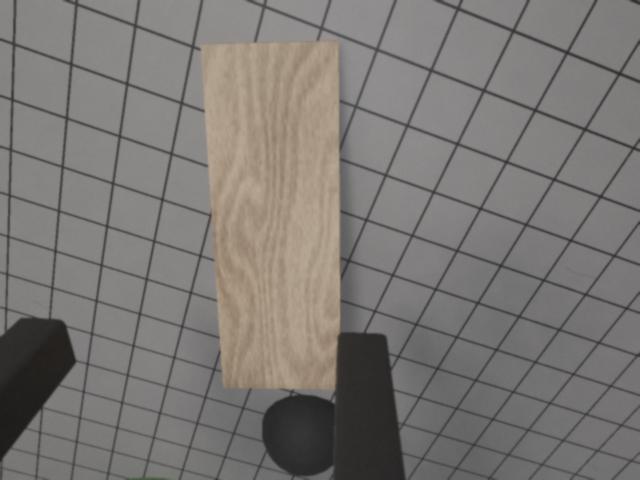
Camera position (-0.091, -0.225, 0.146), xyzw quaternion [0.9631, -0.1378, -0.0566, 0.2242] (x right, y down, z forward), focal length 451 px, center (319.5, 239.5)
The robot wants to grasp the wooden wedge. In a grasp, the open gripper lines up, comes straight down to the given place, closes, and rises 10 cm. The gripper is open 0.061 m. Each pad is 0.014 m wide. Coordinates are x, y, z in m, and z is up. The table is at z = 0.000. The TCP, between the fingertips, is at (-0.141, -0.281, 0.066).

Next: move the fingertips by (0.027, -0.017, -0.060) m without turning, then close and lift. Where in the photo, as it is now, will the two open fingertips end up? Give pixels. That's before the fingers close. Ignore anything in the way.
(254, 253) and (427, 260)

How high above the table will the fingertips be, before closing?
0.007 m

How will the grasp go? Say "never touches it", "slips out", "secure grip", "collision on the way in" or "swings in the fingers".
collision on the way in

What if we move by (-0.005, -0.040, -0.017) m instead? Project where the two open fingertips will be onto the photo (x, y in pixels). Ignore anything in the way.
(158, 409) and (359, 419)
